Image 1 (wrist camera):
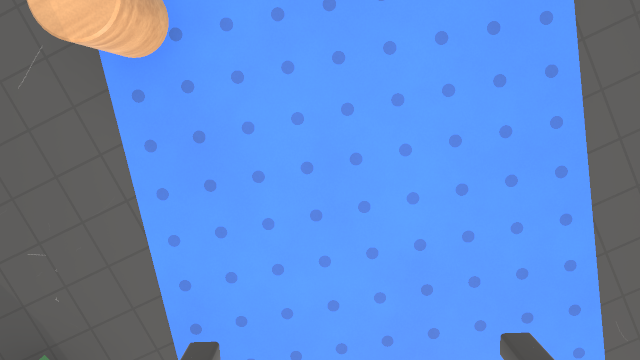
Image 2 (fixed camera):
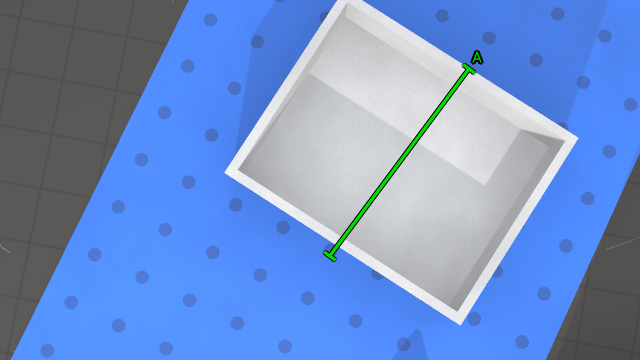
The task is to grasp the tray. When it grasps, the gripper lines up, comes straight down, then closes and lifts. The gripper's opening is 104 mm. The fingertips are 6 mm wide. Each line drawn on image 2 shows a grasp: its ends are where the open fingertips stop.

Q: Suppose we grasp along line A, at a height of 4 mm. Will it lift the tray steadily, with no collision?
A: Yes.
